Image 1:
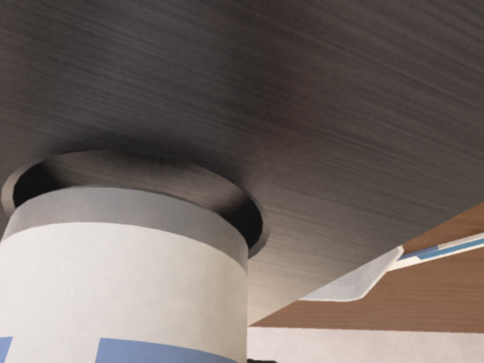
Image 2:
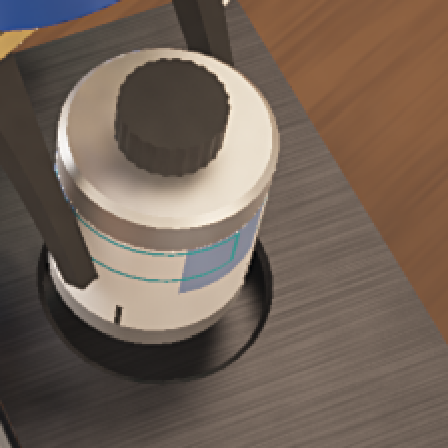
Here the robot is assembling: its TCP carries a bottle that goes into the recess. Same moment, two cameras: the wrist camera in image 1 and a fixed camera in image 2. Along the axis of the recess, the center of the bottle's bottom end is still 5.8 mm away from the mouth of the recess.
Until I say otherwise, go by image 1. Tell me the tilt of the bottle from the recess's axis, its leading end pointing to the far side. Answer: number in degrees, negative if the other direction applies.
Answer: 0
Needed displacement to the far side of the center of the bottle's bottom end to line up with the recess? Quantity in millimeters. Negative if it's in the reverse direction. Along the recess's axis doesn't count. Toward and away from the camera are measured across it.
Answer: 3.8
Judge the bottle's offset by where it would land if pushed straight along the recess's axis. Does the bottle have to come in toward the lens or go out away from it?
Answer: out
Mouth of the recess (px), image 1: (143, 229)
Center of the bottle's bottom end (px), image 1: (136, 242)
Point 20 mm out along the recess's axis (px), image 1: (129, 303)
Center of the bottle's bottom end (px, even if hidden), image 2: (146, 260)
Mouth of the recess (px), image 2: (154, 279)
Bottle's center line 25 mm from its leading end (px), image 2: (154, 214)
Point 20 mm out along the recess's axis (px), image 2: (161, 243)
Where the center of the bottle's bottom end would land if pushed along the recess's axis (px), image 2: (144, 271)
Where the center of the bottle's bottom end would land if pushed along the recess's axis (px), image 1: (140, 222)
